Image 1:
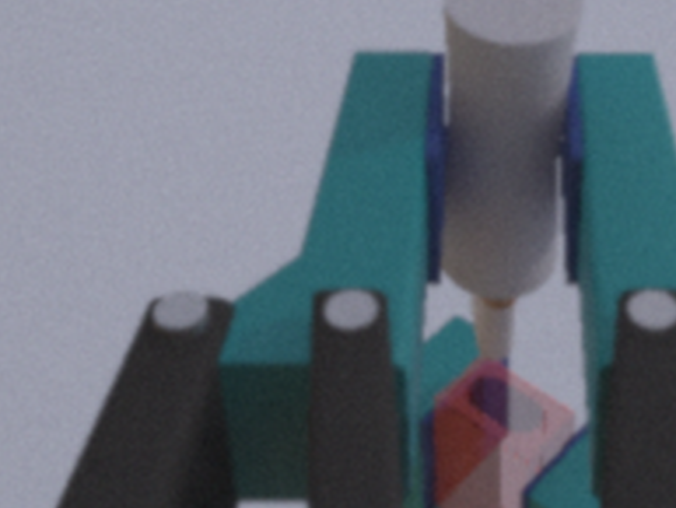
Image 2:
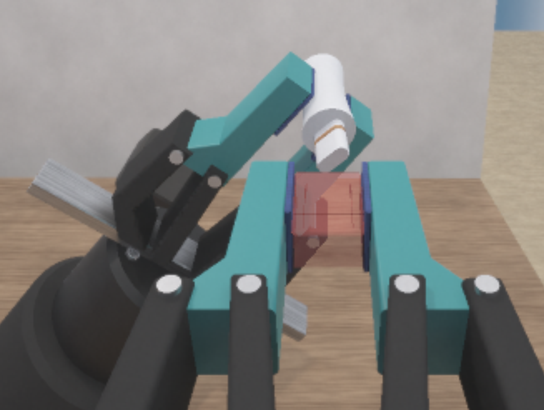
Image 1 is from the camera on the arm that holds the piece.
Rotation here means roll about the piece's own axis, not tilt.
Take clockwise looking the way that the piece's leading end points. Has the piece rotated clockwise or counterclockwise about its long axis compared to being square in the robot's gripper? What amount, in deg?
10° counterclockwise
